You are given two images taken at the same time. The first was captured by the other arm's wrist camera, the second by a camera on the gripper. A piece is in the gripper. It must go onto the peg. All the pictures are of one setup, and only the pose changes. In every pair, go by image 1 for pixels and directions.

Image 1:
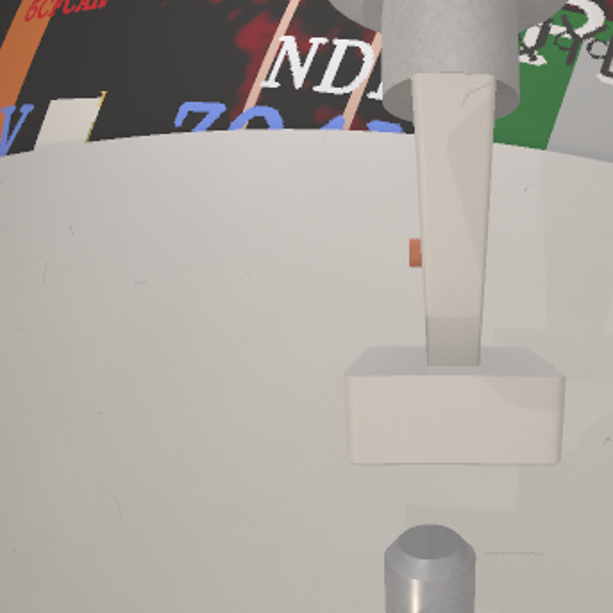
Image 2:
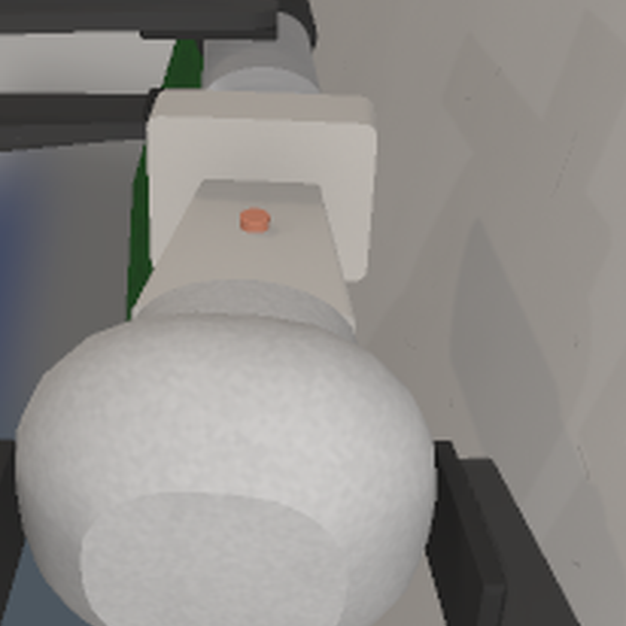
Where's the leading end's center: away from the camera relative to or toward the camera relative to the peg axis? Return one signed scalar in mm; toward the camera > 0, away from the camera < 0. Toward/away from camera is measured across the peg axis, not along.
0
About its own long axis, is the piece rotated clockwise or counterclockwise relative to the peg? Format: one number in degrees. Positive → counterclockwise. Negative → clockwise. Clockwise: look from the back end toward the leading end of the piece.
0
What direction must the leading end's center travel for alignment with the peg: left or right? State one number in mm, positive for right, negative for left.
-3

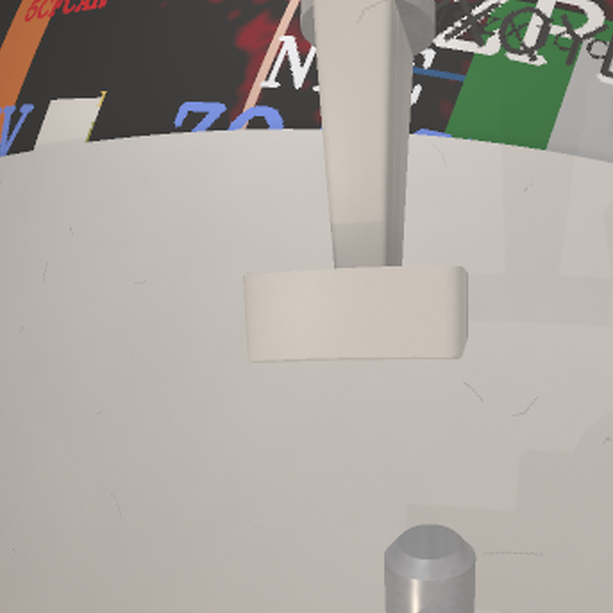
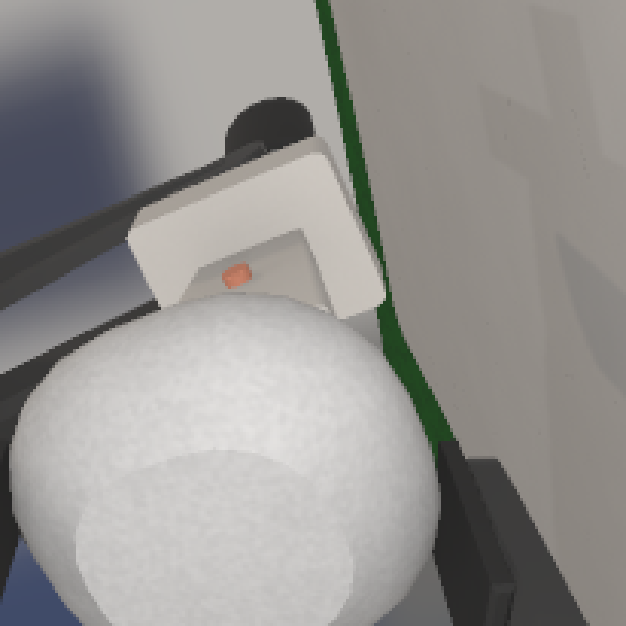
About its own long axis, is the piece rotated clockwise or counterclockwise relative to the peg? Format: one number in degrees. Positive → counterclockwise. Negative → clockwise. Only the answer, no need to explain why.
-5
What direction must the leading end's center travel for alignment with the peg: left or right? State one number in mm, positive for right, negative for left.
7

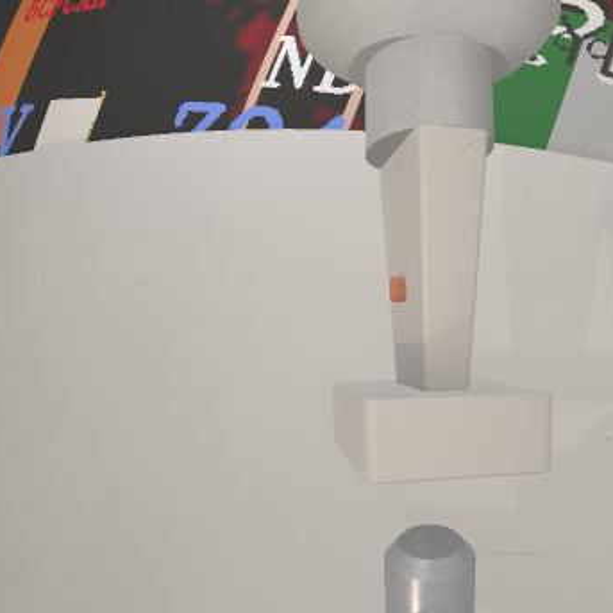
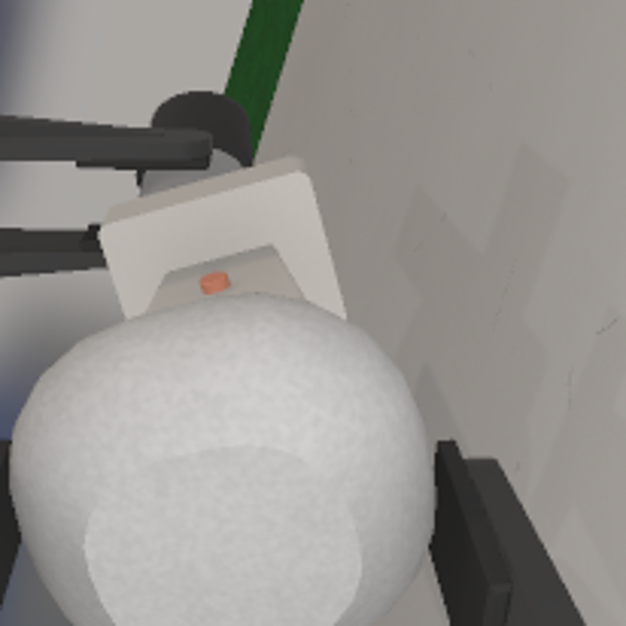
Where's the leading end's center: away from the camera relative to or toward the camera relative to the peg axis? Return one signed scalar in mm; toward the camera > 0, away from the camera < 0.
-5
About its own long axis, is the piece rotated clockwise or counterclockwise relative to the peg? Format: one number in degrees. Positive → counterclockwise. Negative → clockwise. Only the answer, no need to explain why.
16
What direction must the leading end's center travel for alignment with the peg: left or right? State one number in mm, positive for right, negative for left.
0

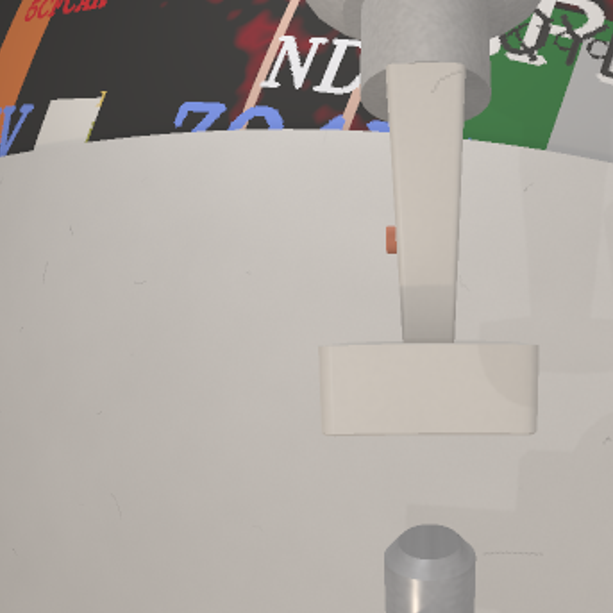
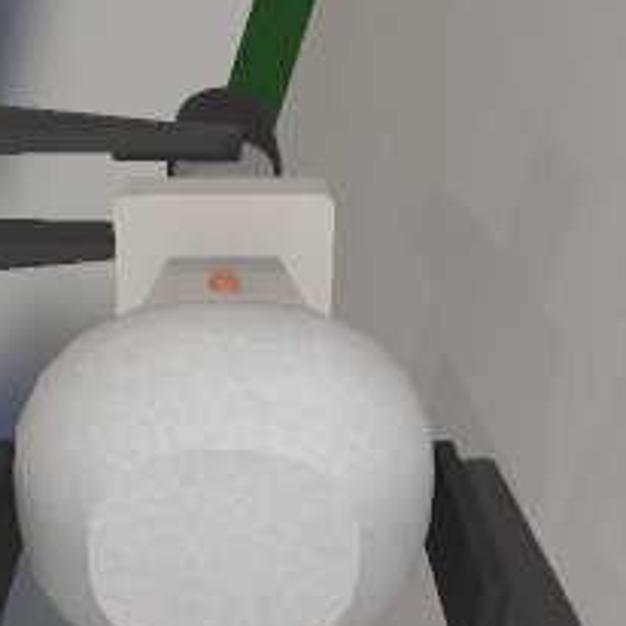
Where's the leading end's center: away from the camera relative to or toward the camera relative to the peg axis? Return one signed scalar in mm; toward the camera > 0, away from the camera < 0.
0
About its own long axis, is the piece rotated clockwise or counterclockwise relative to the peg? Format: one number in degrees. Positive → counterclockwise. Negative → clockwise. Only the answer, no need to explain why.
0
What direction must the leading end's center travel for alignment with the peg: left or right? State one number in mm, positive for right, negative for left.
0

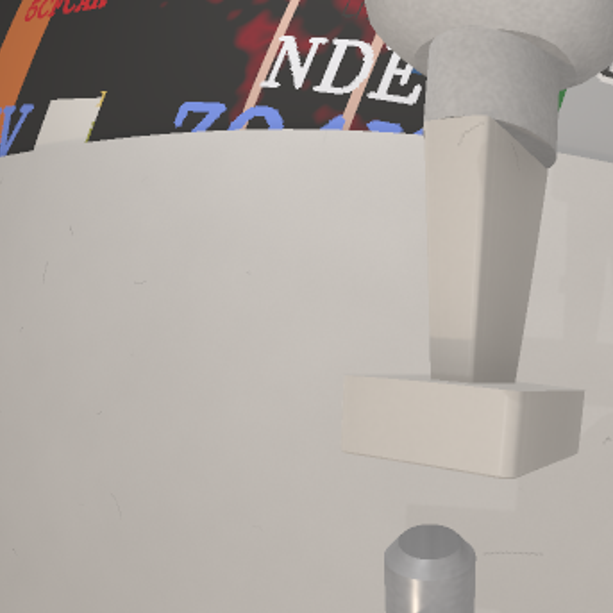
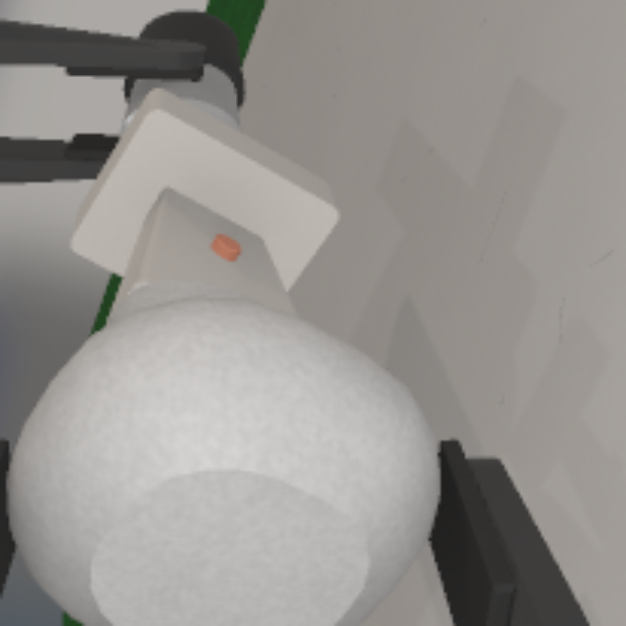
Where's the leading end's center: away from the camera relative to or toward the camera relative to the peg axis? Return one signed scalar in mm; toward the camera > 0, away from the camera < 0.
-4
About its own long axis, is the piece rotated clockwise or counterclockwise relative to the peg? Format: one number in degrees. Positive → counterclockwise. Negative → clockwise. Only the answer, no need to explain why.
-28
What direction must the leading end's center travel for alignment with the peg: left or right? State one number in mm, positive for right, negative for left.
-5
